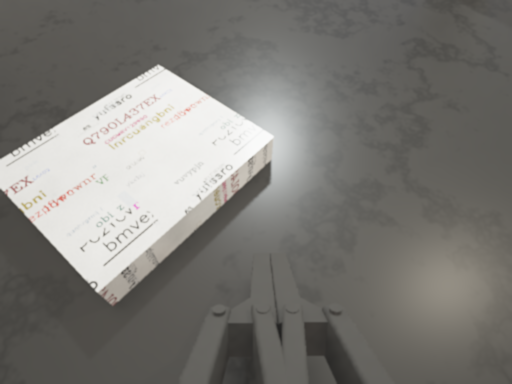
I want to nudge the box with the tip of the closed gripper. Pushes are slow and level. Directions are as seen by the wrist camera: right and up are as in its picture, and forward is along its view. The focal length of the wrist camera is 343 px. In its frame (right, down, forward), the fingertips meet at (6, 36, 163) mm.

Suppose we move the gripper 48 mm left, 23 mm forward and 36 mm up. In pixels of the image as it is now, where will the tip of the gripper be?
(178, 191)

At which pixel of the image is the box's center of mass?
(140, 163)

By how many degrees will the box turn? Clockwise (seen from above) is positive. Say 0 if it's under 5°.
0
